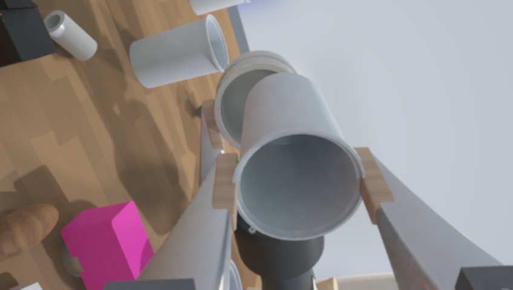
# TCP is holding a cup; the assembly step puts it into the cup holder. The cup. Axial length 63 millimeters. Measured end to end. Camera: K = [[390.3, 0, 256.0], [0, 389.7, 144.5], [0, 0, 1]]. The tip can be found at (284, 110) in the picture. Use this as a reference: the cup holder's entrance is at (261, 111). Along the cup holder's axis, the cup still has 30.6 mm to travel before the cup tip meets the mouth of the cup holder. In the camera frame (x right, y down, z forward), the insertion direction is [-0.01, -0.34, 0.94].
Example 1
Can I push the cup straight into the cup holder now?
No. Swing the cup's back end 9° toward the top of the picture, pivoting on its tip. Move the cup 10.0 mm left and 8.2 mm toward the bottom of the picture. Then guide it straight in.
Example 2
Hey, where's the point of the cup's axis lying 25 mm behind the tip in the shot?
(288, 135)
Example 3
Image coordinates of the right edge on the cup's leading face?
(324, 110)
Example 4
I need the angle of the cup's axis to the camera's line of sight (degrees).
24
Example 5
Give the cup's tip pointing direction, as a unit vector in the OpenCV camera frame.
[-0.01, -0.48, 0.88]
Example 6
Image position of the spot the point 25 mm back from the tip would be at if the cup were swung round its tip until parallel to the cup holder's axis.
(289, 126)
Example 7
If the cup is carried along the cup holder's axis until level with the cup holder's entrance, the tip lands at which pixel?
(280, 96)
